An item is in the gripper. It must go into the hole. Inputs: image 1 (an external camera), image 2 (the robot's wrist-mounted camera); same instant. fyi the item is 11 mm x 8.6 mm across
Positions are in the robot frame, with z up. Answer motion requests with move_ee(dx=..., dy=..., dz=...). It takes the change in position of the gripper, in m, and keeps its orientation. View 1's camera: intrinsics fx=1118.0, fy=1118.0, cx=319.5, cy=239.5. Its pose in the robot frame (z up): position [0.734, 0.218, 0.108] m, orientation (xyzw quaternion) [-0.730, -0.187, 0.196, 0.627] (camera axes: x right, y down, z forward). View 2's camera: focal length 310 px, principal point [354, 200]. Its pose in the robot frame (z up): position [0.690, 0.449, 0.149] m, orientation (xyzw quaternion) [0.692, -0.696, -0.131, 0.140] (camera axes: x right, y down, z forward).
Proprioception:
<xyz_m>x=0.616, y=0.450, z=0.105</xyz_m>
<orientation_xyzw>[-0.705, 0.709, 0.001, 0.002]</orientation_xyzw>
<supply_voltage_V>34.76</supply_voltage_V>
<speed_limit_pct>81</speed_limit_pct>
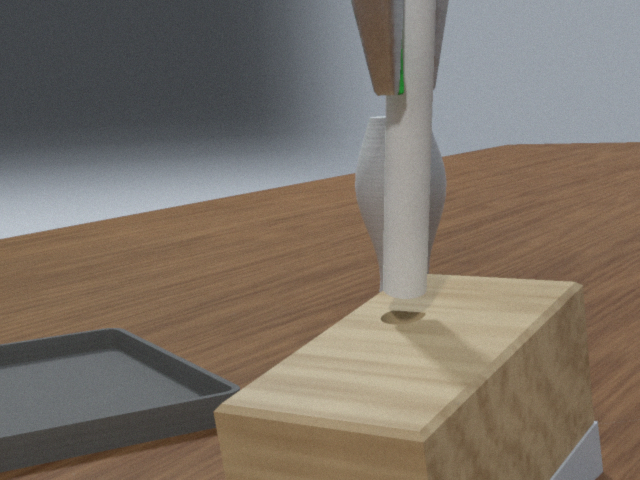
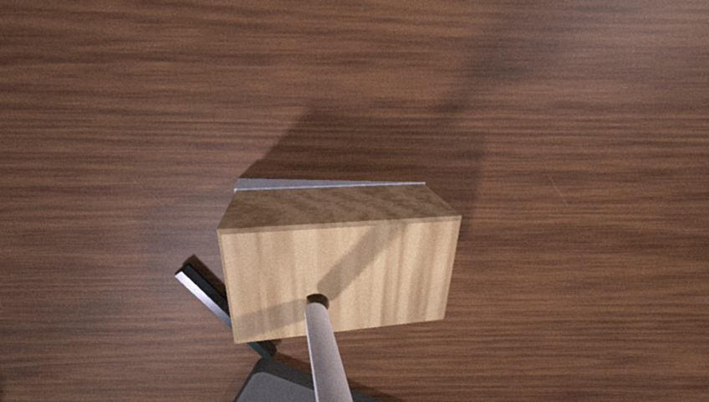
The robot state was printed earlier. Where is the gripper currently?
x=0.616, y=0.450, z=0.105

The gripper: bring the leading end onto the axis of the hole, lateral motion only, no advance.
move_ee(dx=-0.001, dy=-0.001, dz=0.000)
